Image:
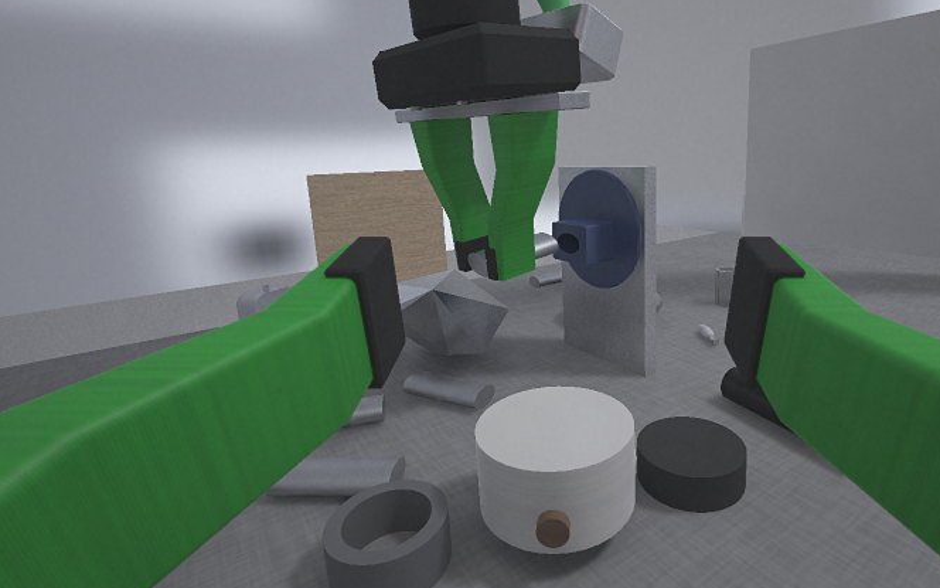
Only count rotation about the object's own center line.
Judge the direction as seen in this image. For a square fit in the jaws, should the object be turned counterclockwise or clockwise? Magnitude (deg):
counterclockwise, 13°
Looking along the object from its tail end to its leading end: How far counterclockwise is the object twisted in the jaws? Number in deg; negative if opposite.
-13
